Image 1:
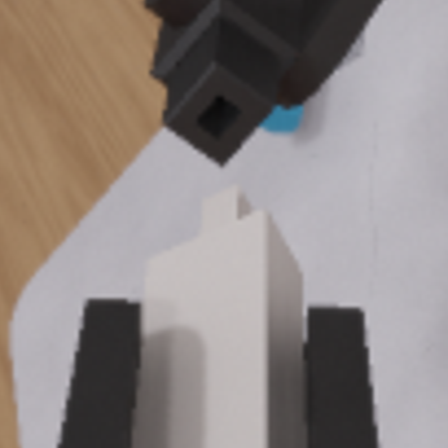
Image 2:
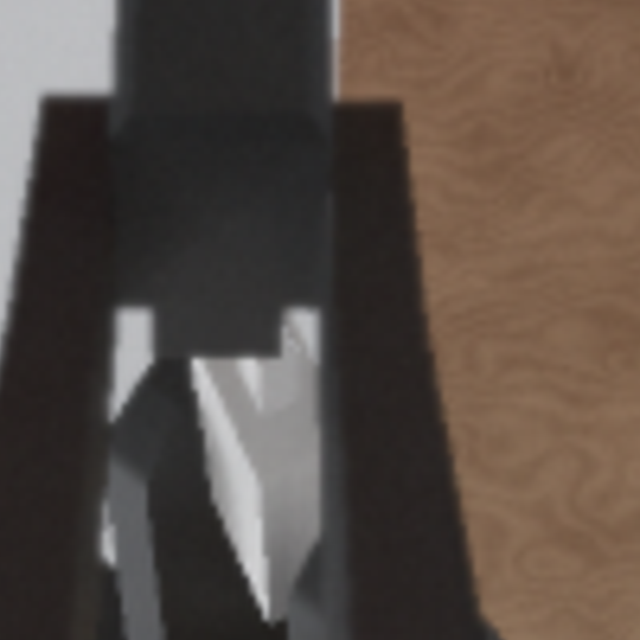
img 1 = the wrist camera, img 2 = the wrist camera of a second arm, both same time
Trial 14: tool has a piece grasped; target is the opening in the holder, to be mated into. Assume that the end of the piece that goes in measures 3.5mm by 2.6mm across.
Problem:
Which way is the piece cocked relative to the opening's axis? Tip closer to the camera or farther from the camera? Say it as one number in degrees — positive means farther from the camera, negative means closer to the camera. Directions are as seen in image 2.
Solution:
-1

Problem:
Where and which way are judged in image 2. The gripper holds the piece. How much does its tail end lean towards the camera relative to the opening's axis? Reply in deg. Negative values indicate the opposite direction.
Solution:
-1

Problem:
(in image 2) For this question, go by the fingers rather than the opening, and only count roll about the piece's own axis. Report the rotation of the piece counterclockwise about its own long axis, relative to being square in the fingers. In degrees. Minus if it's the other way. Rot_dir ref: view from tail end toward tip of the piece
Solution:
29

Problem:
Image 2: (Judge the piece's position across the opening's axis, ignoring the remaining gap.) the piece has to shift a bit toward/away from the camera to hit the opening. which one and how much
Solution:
toward, 1.7 mm

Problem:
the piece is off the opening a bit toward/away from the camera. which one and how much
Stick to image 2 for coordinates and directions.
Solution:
away, 1.7 mm

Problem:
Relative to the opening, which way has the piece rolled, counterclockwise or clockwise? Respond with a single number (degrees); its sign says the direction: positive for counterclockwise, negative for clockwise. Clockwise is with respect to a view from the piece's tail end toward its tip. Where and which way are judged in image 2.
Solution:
-25

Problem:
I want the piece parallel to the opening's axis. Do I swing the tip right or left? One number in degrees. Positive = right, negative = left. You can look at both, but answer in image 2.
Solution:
2

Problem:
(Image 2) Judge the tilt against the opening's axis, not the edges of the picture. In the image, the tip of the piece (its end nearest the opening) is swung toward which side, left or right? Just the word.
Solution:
left

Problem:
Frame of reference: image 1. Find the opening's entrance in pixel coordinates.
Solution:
x=218, y=117

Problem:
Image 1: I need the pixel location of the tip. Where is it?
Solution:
x=227, y=202

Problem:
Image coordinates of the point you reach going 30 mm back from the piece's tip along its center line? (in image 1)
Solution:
x=219, y=406

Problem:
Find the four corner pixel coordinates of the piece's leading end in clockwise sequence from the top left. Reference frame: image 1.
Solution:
x=202, y=198, x=238, y=183, x=251, y=206, x=216, y=221

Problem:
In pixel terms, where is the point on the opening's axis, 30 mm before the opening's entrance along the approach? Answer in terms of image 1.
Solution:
x=198, y=279

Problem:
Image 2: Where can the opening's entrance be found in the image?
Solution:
x=217, y=291

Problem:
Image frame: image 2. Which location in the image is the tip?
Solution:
x=265, y=330

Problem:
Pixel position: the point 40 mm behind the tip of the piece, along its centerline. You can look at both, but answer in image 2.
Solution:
x=277, y=511

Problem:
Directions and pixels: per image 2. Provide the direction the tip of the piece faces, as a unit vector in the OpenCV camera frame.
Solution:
[-0.02, -0.53, -0.85]

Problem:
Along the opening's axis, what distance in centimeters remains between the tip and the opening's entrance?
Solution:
1.10 cm

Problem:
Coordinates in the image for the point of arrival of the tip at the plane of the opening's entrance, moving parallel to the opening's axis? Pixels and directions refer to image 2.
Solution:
x=269, y=265

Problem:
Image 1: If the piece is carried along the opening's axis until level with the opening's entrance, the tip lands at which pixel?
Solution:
x=232, y=147

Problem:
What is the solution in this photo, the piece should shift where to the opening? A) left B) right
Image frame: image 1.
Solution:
A
